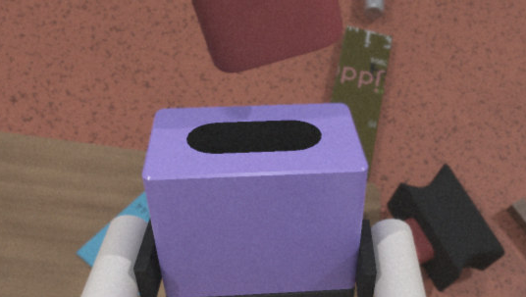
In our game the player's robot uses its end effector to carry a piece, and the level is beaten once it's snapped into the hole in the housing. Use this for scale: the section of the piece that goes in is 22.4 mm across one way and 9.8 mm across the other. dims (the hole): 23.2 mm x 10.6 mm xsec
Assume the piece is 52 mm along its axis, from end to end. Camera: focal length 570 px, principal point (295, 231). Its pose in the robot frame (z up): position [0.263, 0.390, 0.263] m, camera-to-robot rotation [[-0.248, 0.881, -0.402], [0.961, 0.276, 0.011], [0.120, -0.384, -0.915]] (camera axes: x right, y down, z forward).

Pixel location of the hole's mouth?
(254, 136)

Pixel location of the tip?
(278, 49)

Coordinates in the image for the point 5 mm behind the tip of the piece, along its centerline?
(271, 20)

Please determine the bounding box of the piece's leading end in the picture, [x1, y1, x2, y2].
[218, 27, 341, 72]

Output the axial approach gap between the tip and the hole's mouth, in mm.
12.6 mm

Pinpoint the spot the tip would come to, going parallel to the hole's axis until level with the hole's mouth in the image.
(279, 117)

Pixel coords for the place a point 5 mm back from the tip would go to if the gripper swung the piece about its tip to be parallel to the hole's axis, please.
(278, 19)

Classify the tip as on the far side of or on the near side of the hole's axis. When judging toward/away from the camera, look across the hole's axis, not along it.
far side

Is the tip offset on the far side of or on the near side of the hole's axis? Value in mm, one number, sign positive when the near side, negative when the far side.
-6.6

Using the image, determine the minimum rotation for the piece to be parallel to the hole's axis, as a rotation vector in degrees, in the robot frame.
[-11, -4, -6]

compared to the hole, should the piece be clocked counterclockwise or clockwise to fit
clockwise

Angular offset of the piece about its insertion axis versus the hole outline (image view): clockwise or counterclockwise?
counterclockwise

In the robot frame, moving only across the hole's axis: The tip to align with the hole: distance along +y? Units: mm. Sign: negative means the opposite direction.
-2.9

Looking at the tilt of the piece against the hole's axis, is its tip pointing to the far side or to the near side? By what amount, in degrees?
far side, 0.6°

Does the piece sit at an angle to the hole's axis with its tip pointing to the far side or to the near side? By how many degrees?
far side, 0.6°

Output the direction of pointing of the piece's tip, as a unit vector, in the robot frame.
[0.34, 0.43, -0.84]

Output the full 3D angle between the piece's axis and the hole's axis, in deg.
13.5°
